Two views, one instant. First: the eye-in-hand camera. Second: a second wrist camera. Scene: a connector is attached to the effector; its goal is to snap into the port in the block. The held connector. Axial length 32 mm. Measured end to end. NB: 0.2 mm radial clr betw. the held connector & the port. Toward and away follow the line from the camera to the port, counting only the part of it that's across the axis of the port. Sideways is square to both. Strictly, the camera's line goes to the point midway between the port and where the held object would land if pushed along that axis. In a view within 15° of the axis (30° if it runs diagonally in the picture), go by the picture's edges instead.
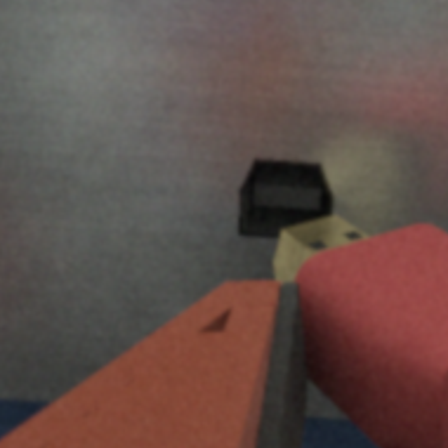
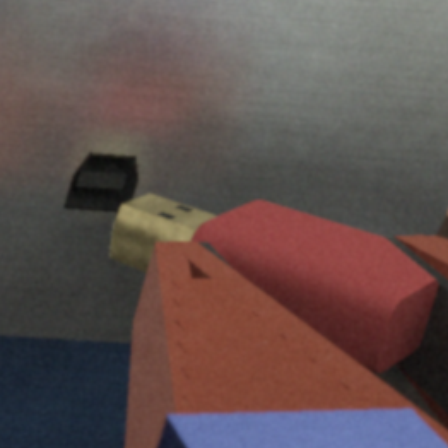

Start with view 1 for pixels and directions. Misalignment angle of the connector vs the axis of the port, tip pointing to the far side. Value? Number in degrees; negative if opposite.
11
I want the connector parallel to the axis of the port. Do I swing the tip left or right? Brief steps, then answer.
Tip at (311, 256)
20 mm back along its center line: (418, 337)
If it were straight, that would be at (296, 373)
The difference has a component of 115.6 px right
At about 12.34 px/mm, that's 115.6 / 12.34 = 9.4 mm
Its tail end leans asin(9.4 / 20) = 28° that way, so its tip points left
=> Right
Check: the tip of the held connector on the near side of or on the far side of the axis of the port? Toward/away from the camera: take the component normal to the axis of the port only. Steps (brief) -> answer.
View 1: tip at (311, 256), port at (286, 200)
View 2: tip at (131, 223), port at (104, 182)
Let g be the gap along the axis, d the offset away from view 1's camera, and s the offset to the right in view 1
s ≈ 3.3 mm
In view 1 it looks 4.8 mm out along the axis: 0.43 g + 0.9 d - 0.03 s = 4.8
In view 2 it looks -1.2 mm across the axis (right is positive): -0.85 d + 0.53 s = -1.2
Solving: g = 4.1 mm, d = 3.5 mm
=> Far side
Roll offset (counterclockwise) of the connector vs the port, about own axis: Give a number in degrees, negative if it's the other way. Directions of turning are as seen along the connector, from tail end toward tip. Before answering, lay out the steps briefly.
Across its tip, its midline runs from (273, 267) to (349, 245)
Matched to the port, that would run from (273, 262) to (349, 250)
So it's rolled about 7° counterclockwise
=> 7
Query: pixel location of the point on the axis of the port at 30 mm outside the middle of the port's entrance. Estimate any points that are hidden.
(253, 371)
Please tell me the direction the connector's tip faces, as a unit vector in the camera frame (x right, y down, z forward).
[-0.51, -0.30, 0.81]
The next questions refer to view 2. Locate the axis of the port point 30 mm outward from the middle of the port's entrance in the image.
(226, 307)
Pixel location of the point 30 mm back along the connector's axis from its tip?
(389, 319)
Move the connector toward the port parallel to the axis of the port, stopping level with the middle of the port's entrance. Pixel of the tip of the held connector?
(117, 209)
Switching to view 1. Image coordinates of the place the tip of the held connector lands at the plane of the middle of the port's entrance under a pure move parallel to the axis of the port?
(314, 236)
